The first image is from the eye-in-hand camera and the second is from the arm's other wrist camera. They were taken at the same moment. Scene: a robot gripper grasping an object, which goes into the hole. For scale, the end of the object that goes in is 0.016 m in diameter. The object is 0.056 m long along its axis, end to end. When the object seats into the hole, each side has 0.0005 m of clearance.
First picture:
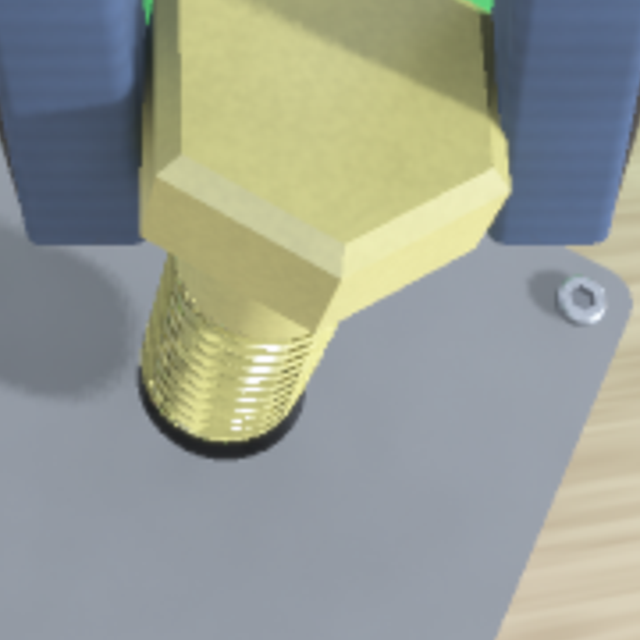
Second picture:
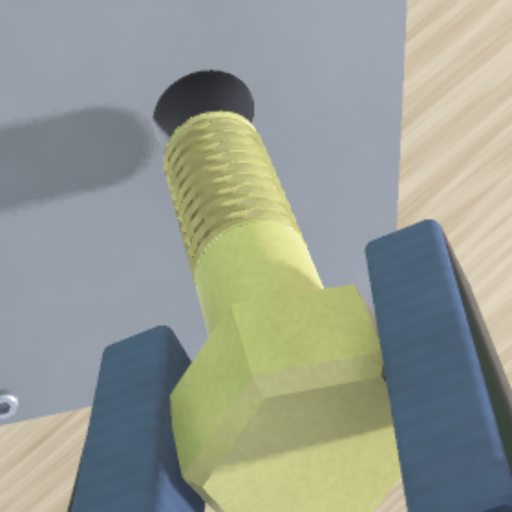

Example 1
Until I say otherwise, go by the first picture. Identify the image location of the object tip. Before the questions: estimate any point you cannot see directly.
(222, 365)
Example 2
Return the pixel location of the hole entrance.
(222, 378)
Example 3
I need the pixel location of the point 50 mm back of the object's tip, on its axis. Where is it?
(320, 118)
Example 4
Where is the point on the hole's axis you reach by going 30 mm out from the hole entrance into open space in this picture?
(277, 248)
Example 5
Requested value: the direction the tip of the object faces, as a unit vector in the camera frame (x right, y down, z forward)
[-0.20, 0.46, 0.87]
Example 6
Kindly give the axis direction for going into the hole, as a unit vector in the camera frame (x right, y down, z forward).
[-0.21, 0.47, 0.86]
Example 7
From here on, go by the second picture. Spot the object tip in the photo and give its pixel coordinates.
(211, 151)
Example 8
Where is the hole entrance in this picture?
(204, 115)
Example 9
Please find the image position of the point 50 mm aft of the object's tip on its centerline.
(302, 418)
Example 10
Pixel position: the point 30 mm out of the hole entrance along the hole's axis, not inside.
(248, 236)
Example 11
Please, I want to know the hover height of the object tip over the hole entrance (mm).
7.2 mm
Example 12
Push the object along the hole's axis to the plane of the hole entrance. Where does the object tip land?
(202, 126)
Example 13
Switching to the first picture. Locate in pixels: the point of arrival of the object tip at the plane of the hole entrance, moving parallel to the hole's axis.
(210, 392)
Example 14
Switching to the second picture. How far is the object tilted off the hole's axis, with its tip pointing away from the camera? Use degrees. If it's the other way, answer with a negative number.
-1.2
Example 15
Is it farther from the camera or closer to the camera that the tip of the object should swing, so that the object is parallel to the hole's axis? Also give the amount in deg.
farther, 1.2 deg
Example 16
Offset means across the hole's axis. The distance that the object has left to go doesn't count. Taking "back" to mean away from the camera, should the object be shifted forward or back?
forward
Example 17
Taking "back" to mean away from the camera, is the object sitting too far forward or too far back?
too far back
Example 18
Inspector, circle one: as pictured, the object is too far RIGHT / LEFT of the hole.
Left
